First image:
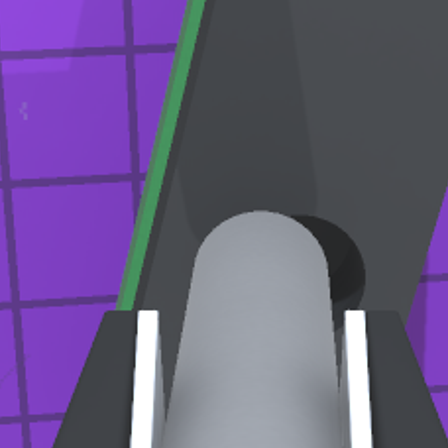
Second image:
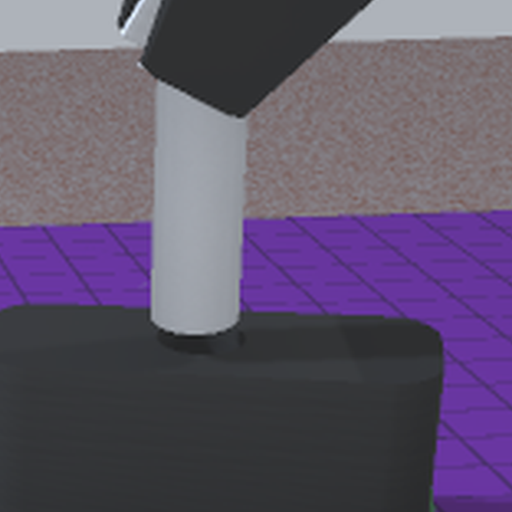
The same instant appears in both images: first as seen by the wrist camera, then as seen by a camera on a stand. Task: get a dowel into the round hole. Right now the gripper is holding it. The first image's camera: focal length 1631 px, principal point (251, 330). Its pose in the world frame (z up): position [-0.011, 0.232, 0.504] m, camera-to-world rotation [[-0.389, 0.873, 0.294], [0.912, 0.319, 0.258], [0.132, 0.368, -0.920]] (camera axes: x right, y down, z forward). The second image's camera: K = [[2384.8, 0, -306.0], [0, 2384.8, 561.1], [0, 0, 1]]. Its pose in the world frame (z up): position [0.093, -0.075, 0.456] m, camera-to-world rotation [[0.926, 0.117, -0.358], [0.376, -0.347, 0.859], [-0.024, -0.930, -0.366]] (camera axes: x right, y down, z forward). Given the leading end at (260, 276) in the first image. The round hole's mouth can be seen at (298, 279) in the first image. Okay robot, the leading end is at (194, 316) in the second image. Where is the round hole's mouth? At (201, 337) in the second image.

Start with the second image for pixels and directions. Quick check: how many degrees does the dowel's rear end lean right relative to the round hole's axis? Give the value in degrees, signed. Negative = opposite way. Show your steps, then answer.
Leading end at (194, 316)
30 mm back along its center line: (201, 123)
If it were straight, that would be at (204, 120)
The difference has a component of 2.9 px left
At about 7.15 px/mm, that's 2.9 / 7.15 = 0.4 mm
Its rear end leans asin(0.4 / 30) = 1° that way, so its leading end points right
Answer: -1
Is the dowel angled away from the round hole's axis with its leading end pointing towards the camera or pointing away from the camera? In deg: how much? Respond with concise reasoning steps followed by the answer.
If it were straight, the dowel would be seen about 68° from end-on
It's seen about 65° from end-on
Its rear end leans 68 - 65 = 3° towards the camera, so its leading end points away from the camera
Answer: 3° away
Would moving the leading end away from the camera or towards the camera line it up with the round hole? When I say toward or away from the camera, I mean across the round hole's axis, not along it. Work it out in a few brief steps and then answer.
The second image: leading end at (194, 316), round hole at (201, 337)
The first image: leading end at (260, 276), round hole at (298, 279)
Let g be the gap along the axis, d the offset away from the second image's camera, and s the offset to the right in the second image
s ≈ -1.1 mm
In the second image it looks 3.2 mm out along the axis: 0.93 g + 0.38 d = 3.2
In the first image it looks -3.5 mm across the axis (right is positive): 0.93 d - 0.38 s = -3.5
Solving: g = 5.2 mm, d = -4.2 mm
Answer: away
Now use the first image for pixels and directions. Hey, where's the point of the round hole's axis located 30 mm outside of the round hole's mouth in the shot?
(317, 396)
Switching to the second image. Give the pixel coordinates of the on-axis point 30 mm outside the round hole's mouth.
(211, 146)
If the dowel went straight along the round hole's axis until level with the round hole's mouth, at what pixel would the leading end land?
(192, 348)
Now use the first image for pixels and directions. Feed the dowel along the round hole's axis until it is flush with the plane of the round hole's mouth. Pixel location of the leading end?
(259, 260)
